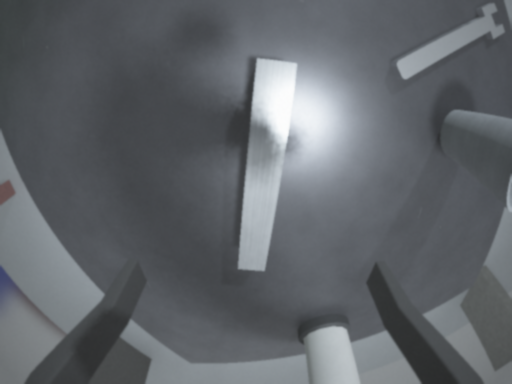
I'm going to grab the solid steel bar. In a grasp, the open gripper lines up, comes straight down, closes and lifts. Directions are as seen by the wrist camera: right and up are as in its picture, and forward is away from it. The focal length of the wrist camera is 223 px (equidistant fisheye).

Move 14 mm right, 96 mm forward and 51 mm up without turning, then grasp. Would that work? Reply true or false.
true

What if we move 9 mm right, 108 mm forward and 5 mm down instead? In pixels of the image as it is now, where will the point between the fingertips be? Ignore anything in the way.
(266, 238)

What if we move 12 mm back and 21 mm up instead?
(256, 234)

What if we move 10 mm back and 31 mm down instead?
(256, 354)

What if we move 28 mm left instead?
(186, 276)
